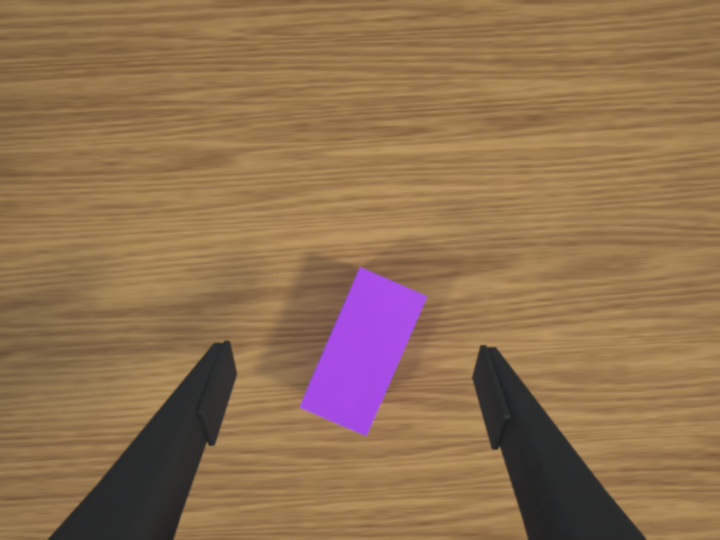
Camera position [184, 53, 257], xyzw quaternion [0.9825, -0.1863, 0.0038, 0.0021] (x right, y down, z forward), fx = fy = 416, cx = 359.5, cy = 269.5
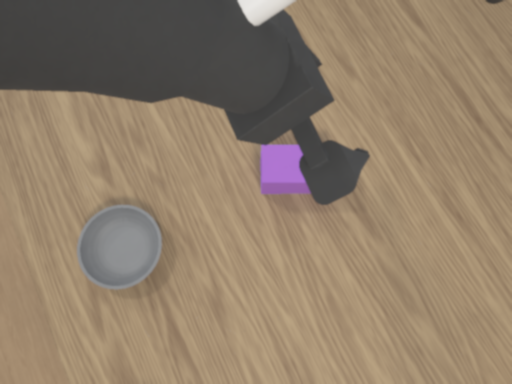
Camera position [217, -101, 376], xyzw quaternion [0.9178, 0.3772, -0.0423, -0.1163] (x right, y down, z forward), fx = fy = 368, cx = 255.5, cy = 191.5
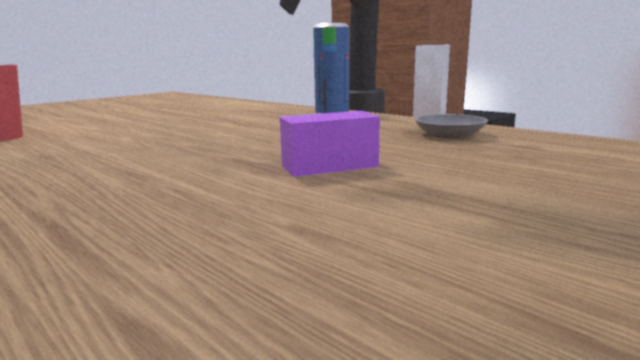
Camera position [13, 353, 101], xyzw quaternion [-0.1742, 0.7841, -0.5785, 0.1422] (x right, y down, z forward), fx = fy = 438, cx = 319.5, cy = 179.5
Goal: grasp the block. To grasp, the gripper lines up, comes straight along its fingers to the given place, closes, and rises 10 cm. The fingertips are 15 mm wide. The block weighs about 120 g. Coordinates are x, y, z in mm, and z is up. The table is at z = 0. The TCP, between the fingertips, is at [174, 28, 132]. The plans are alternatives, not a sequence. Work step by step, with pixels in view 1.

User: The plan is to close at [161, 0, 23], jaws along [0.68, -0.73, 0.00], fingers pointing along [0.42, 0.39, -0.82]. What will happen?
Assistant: Open fingertips: [294, 345] and [411, 400]
Their height above the table: 23 mm
Way in: clear.
The fingers overlap it by 30 mm from their tips.
Width at the pads: 37 mm
Once gripped, the pads press on it head-on.
Weight: about 120 g
Center of mass: [362, 344]
The pads can hold that.
Answer: It's held firmly, and lifts cleanly.

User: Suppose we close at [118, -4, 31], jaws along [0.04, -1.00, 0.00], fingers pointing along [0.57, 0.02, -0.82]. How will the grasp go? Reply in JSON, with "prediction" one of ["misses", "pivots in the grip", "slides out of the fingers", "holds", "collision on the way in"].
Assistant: Open fingertips: [253, 349] and [307, 472]
Their height above the table: 31 mm
Way in: clear.
Between the pads: nothing. They close 10 mm to the side of it.
Answer: {"prediction": "misses"}

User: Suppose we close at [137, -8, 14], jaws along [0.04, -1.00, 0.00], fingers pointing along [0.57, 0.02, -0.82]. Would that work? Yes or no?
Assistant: Open fingertips: [295, 339] and [345, 453]
Their height above the table: 14 mm
Way in: clear.
The fingers overlap it by 20 mm from their tips.
They meet a corner or a slope.
That's too steep for friction to hold.
Answer: No
